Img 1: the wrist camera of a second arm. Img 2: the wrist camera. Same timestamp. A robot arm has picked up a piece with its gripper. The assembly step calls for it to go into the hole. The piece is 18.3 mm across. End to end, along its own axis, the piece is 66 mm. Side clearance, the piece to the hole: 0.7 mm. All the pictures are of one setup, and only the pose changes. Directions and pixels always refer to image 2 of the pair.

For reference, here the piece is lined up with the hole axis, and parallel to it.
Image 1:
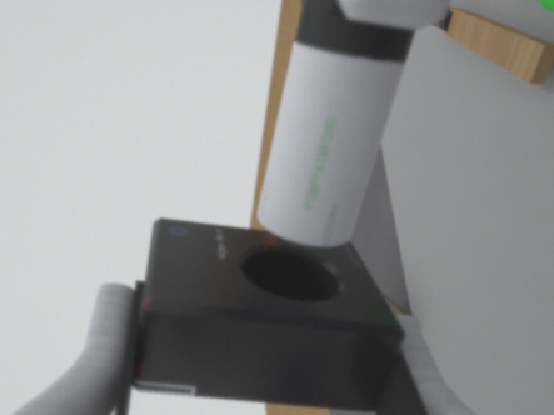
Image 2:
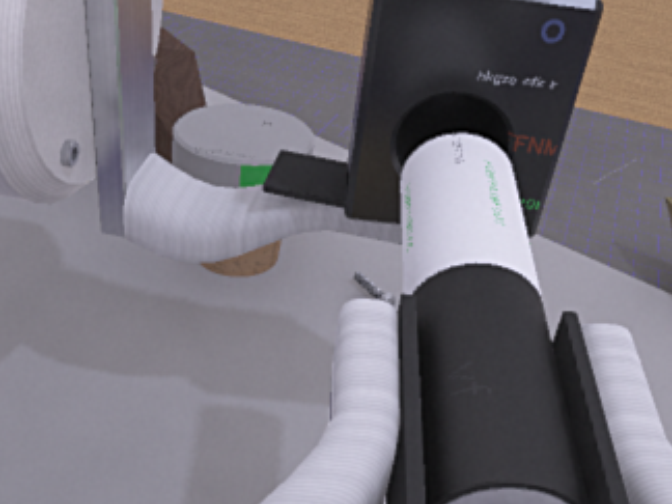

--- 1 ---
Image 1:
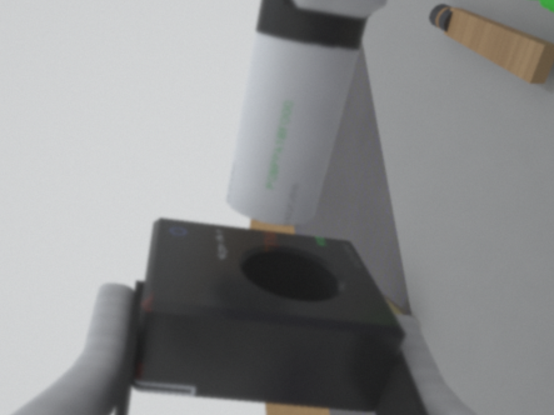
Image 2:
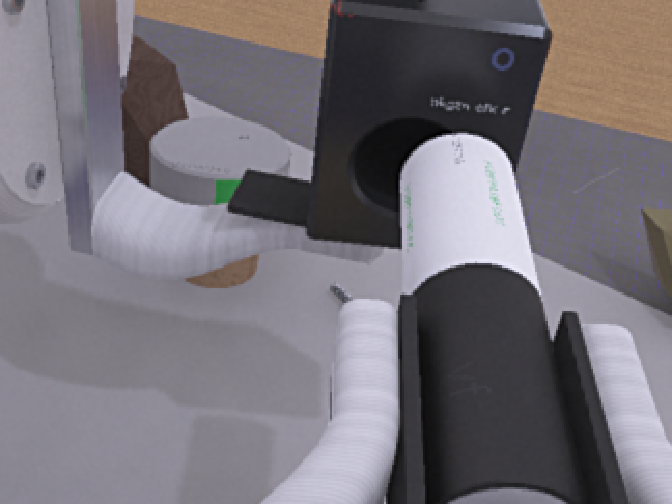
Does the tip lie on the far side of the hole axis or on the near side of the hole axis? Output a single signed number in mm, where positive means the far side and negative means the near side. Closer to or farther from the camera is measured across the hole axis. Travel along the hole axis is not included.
-4.1
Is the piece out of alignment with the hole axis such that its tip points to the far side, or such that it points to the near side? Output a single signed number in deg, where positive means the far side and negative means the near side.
0
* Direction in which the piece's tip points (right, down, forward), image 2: [0.01, -0.58, 0.81]

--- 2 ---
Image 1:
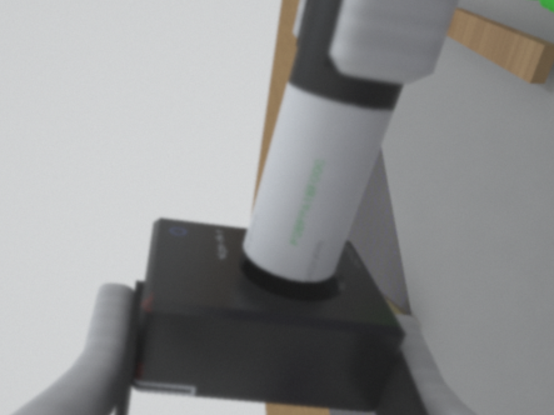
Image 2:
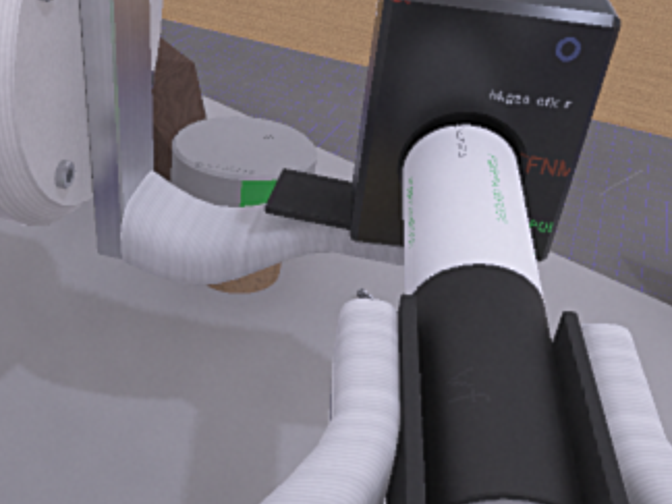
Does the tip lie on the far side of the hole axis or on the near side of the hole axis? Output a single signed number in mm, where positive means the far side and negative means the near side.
-1.9
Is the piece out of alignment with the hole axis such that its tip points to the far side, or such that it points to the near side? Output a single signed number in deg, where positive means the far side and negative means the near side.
-3
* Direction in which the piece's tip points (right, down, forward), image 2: [0.02, -0.62, 0.79]

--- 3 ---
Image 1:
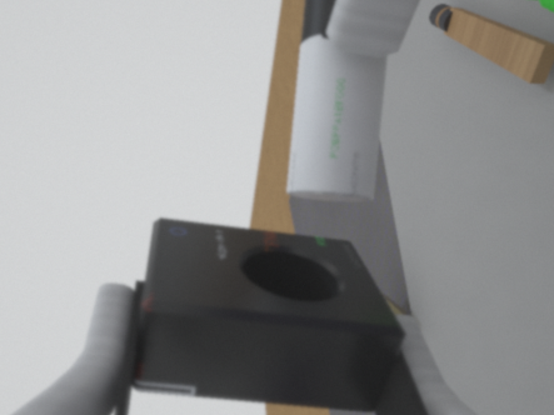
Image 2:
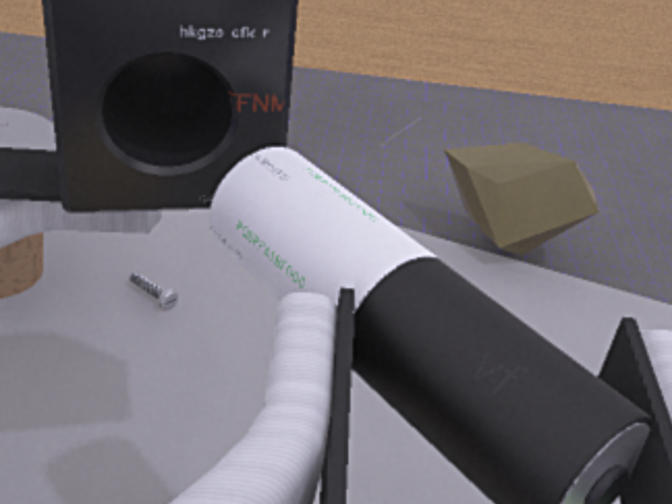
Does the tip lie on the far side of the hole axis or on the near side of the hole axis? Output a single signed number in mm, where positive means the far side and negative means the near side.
10.0
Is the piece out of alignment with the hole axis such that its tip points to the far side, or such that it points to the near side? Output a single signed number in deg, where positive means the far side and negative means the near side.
-3
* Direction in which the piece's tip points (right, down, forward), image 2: [-0.64, -0.48, 0.60]

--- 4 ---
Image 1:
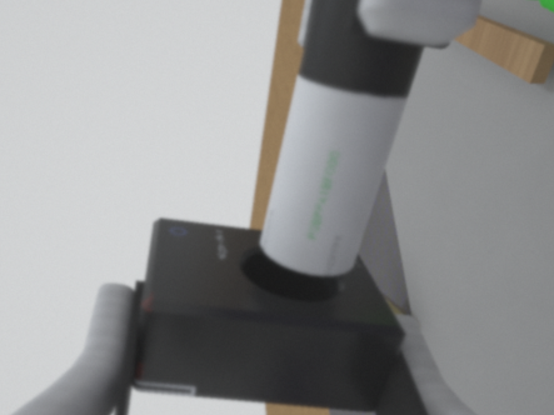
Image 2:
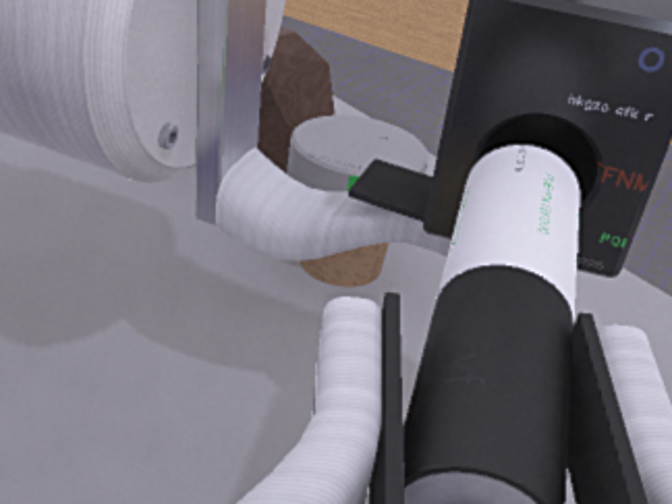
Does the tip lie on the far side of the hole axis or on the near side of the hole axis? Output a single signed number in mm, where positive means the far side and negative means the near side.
1.2
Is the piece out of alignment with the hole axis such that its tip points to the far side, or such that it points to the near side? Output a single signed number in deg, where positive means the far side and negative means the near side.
0
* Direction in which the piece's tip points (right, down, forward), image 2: [0.22, -0.53, 0.81]
